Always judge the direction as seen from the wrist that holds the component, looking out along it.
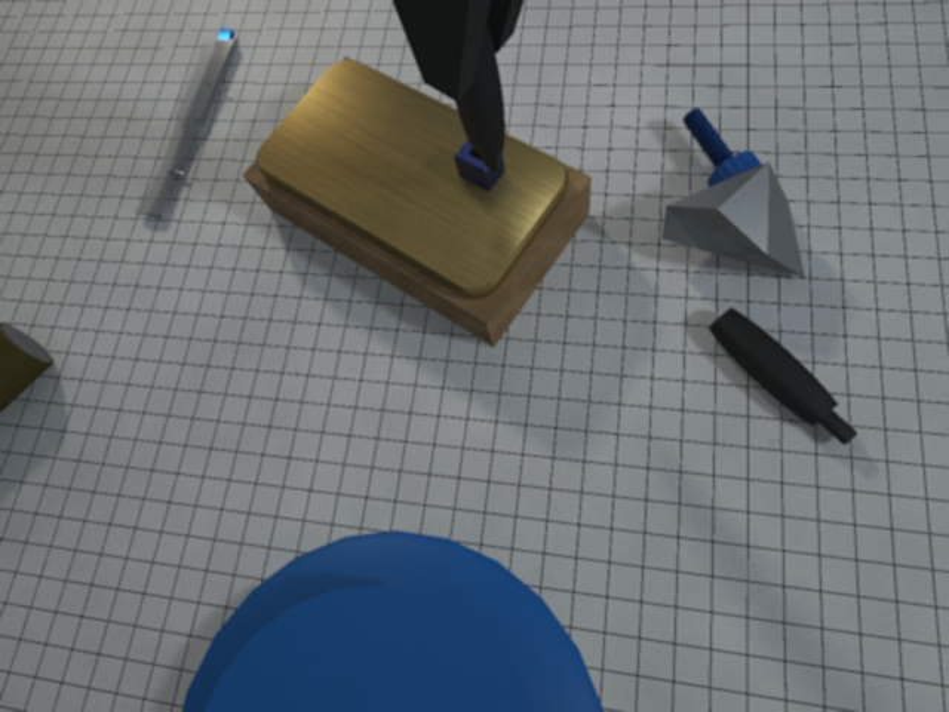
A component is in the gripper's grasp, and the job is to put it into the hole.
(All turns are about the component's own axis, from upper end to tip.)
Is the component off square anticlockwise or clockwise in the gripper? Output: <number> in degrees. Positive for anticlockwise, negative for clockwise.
-16

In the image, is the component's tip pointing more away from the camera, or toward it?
Away
